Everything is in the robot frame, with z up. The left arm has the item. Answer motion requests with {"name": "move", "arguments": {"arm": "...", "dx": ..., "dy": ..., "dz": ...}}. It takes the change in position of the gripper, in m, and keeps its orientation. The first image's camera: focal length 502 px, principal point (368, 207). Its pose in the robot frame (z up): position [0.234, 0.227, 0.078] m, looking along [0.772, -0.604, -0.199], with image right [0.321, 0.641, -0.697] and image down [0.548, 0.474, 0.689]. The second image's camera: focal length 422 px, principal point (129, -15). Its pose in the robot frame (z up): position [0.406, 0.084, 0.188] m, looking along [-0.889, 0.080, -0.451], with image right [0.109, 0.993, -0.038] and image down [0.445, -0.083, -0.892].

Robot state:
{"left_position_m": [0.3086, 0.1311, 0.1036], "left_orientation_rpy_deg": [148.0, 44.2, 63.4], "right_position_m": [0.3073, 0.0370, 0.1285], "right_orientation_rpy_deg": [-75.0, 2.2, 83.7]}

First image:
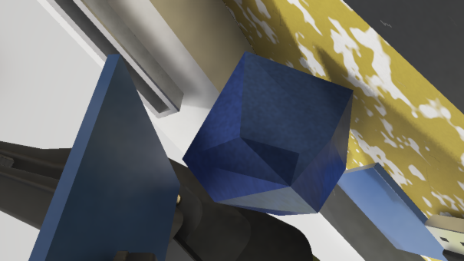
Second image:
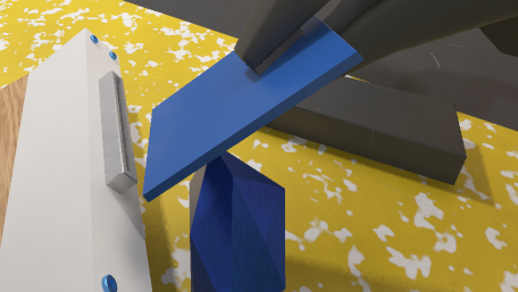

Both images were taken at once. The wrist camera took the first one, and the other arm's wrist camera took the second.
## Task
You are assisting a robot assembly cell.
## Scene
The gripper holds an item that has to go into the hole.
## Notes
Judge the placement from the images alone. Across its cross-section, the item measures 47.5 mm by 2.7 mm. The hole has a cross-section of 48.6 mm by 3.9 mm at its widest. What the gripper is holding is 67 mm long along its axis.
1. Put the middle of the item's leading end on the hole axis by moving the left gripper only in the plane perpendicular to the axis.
{"name": "move", "arguments": {"arm": "left", "dx": -0.0211, "dy": 0.0003, "dz": -0.0004}}
